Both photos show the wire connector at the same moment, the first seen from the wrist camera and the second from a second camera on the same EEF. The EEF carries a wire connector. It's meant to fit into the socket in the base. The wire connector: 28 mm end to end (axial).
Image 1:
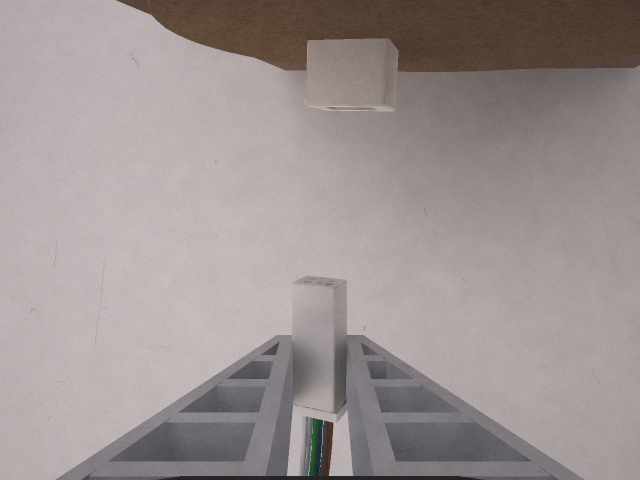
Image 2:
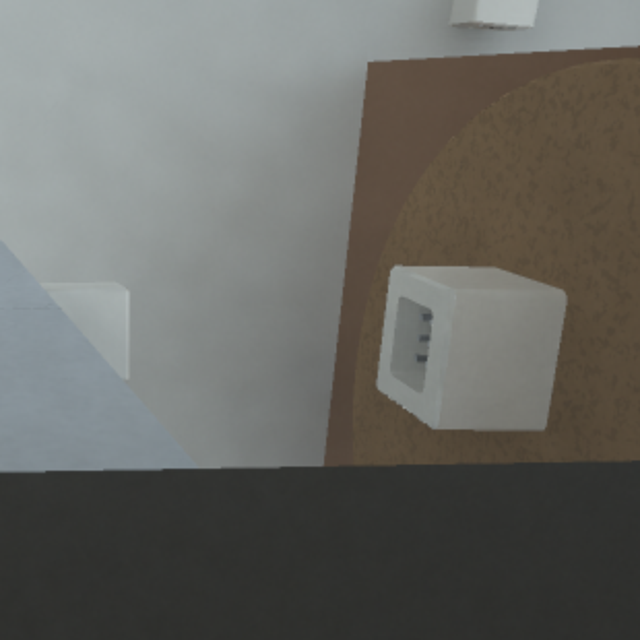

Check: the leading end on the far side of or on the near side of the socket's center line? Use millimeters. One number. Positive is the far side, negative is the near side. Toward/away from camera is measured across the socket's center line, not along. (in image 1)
-7
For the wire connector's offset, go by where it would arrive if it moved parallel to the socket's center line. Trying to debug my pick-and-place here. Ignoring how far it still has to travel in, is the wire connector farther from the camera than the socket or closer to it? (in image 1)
Closer
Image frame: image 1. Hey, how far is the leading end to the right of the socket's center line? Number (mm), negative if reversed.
-5
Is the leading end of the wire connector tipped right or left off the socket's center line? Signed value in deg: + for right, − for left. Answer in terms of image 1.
-1.9
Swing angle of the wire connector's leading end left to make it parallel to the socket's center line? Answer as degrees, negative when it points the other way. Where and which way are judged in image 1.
-1.9
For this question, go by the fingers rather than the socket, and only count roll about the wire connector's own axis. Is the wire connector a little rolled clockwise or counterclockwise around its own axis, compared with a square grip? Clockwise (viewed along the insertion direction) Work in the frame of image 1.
counterclockwise
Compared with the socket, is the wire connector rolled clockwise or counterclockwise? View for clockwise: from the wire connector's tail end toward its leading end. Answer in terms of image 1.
counterclockwise
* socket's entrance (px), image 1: [351, 108]
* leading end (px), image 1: [319, 281]
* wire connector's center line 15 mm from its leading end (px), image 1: [319, 350]
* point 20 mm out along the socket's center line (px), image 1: [347, 205]
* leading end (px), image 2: [122, 330]
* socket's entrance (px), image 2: [410, 343]
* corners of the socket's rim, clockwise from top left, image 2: [399, 294], [433, 310], [422, 396], [389, 373]
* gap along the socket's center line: 35 mm
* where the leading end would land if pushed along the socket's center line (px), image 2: [452, 335]
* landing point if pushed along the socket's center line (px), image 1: [325, 105]
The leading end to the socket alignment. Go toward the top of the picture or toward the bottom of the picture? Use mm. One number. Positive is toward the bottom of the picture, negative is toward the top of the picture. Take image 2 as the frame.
1
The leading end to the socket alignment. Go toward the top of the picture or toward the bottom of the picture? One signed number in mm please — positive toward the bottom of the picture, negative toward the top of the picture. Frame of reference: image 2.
1
